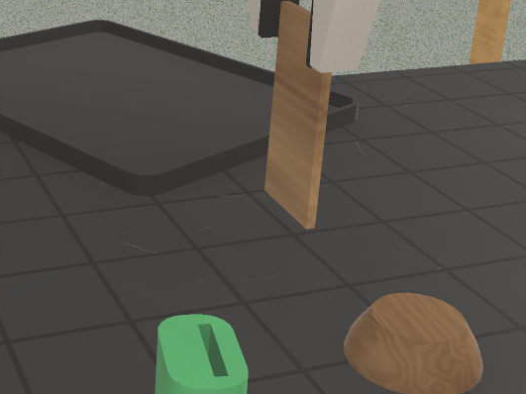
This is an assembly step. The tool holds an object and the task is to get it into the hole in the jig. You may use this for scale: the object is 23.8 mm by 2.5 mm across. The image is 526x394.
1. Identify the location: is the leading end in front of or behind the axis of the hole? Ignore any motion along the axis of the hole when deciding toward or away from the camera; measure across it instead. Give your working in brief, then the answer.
Leading end at [288, 208], hole at [212, 349]
Gap along the axis ≈ 41.8 mm
Pushed straight in, it lands at [275, 347]
Its miss has a component of 9.0 px away from the viewer
Scale that way ≈ 2.04 px/mm
Offset = 9.0 / 2.04 = 4.4 mm
Answer: Behind

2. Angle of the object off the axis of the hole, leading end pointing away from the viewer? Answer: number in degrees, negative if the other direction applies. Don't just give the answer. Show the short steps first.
Leading end at [288, 208]
50 mm back along its center line: [307, 21]
If it were straight, that would be at [307, 21]
The difference has a component of 0.0 px away from the viewer
At about 1.03 px/mm, that's 0.0 / 1.03 = 0.0 mm
Its back end leans asin(0.0 / 50) = 0° that way
Answer: 0

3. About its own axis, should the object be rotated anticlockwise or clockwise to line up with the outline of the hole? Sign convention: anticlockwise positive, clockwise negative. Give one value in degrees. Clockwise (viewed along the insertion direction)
-12

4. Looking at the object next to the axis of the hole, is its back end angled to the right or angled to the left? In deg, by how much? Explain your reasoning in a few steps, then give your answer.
Leading end at [288, 208]
50 mm back along its center line: [307, 21]
If it were straight, that would be at [307, 21]
The difference has a component of 0.0 px to the right
At about 4.2 px/mm, that's 0.0 / 4.2 = 0.0 mm
Its back end leans asin(0.0 / 50) = 0° that way
Answer: 0 deg

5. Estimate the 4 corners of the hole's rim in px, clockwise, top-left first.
[197, 324], [210, 323], [228, 376], [214, 376]

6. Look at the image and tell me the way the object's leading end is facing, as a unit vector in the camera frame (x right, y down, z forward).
[-0.04, 0.94, 0.35]

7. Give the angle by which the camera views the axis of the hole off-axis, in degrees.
57

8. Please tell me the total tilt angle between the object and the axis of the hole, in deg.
0
